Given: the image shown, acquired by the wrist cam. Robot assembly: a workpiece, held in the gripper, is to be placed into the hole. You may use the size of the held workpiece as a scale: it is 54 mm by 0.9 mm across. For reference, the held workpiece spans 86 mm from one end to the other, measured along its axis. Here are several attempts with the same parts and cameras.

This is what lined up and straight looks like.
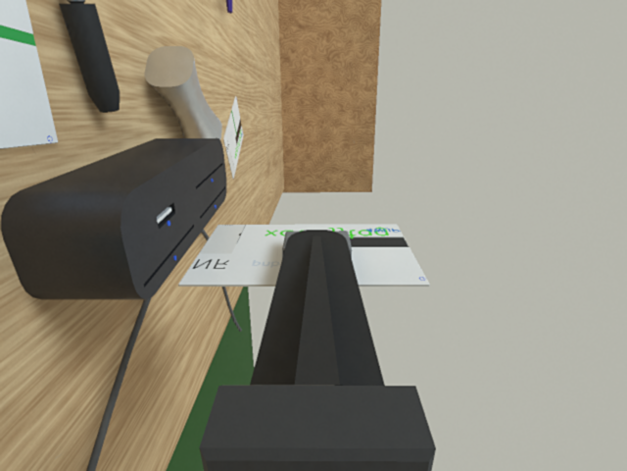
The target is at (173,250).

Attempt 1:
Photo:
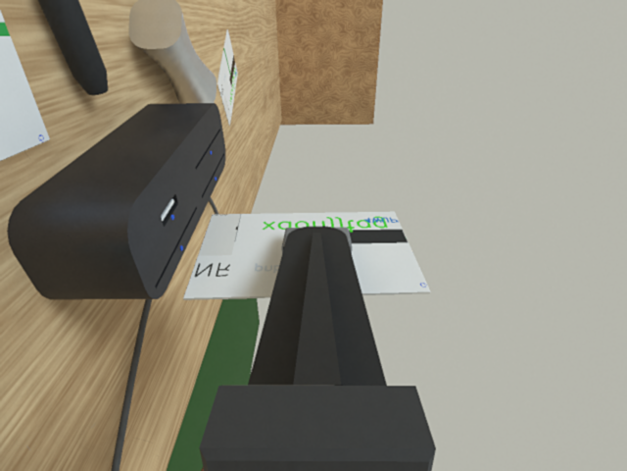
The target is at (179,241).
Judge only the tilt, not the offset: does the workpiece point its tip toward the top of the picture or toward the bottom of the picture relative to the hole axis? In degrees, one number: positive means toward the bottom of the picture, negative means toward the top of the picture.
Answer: 0.9
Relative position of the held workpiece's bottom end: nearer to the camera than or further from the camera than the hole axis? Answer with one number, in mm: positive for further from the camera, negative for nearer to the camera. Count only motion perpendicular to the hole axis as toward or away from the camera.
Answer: -4.8
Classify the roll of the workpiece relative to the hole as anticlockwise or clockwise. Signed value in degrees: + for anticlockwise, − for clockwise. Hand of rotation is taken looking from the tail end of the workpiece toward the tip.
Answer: -0.5

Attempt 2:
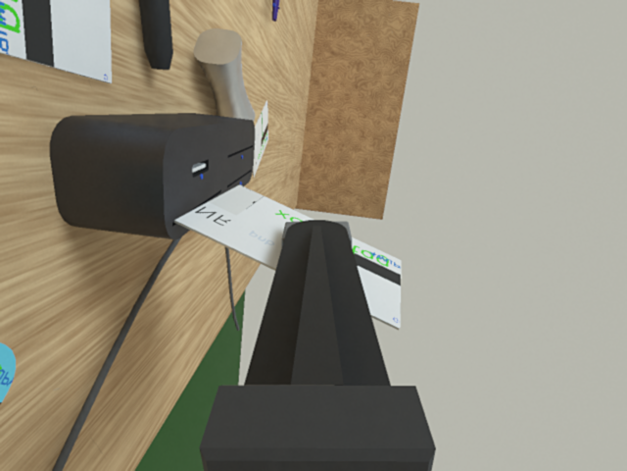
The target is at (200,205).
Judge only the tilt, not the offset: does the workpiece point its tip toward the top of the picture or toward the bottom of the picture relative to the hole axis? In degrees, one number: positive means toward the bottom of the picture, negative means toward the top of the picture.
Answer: -17.7
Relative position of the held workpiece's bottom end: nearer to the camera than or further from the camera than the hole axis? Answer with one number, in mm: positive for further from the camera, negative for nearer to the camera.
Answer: -0.3
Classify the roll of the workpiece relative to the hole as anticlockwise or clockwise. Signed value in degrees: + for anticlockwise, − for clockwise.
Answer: 4.4

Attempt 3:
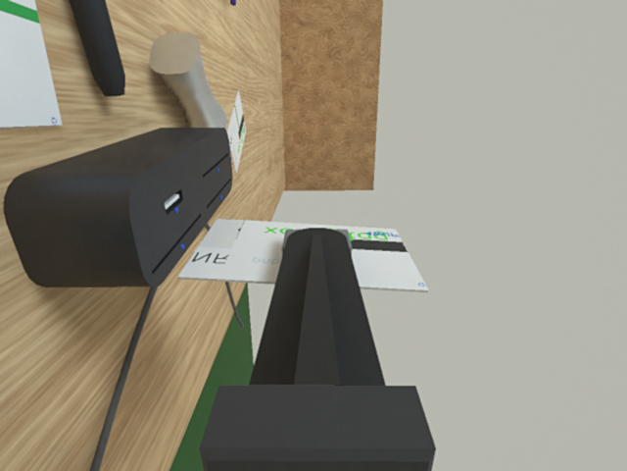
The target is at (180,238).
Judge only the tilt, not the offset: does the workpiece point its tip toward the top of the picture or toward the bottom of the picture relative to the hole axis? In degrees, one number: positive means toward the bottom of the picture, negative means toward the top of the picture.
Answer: -3.5
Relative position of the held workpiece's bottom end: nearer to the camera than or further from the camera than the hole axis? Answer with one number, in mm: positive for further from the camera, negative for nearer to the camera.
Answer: 2.7
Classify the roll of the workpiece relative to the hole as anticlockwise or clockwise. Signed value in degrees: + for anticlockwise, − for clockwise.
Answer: 0.0

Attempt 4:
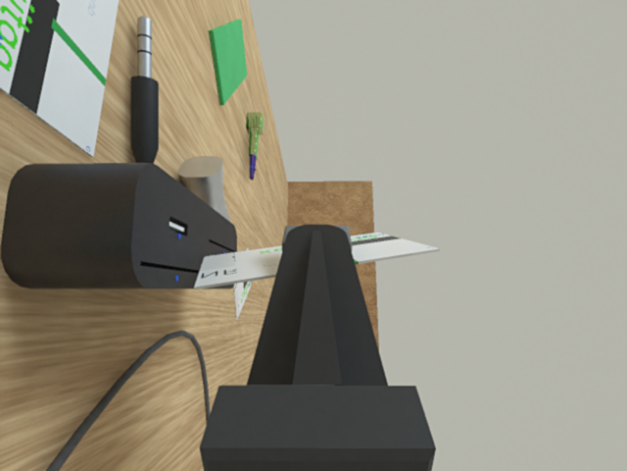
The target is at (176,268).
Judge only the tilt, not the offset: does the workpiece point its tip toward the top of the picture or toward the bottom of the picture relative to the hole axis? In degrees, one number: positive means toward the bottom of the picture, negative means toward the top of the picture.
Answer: 8.6
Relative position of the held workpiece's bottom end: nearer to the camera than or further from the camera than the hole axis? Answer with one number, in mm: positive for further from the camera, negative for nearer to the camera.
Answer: 5.6
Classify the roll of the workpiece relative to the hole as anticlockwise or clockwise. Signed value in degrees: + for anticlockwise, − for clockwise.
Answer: 16.3

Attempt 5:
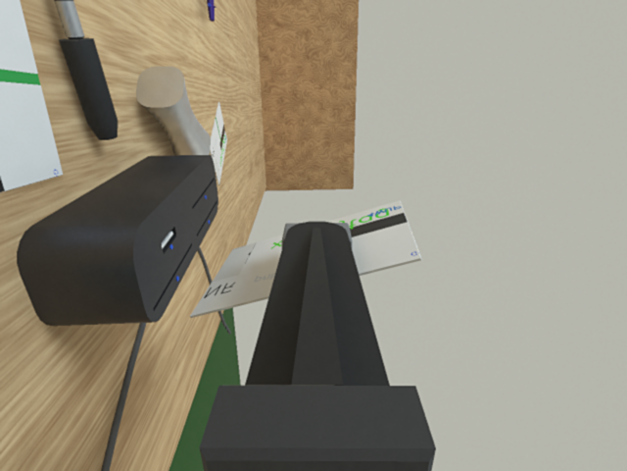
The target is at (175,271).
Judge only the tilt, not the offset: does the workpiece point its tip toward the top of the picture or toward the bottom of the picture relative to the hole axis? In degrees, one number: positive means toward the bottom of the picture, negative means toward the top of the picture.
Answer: 12.4
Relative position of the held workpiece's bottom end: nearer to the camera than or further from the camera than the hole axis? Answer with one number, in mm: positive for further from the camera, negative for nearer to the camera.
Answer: 1.6
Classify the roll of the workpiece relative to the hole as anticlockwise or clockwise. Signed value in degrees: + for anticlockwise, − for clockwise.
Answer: -1.0

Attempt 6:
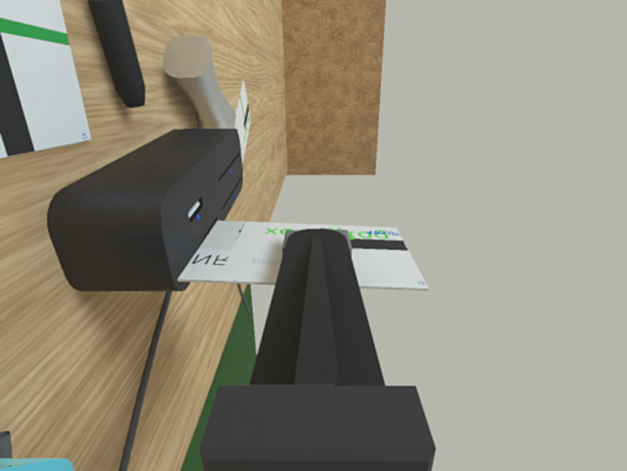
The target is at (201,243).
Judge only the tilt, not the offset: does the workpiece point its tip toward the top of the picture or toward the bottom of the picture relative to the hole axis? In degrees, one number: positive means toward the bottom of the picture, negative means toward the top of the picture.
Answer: -2.3
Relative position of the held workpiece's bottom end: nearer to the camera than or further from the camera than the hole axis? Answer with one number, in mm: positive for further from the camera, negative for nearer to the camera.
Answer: -7.0
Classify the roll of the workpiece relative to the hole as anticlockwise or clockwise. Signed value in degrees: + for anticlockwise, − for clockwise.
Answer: -3.1

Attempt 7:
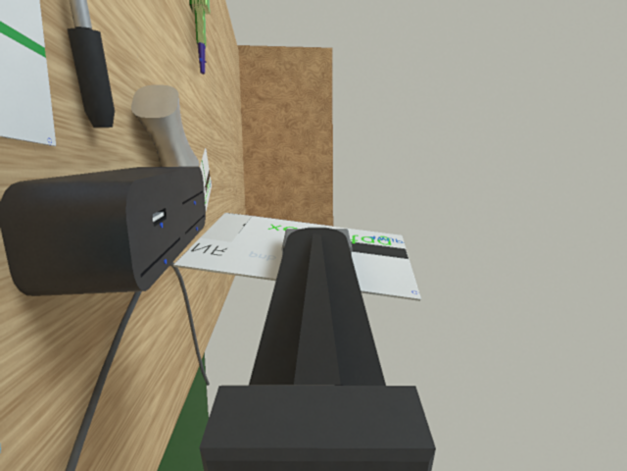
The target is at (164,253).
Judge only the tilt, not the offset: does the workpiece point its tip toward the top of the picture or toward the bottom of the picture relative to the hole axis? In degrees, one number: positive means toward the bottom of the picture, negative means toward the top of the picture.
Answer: -9.3
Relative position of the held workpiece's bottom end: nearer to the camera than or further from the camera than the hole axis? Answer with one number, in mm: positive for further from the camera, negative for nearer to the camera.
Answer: -1.1
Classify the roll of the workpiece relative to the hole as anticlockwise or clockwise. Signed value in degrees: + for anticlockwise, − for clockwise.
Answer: 10.6
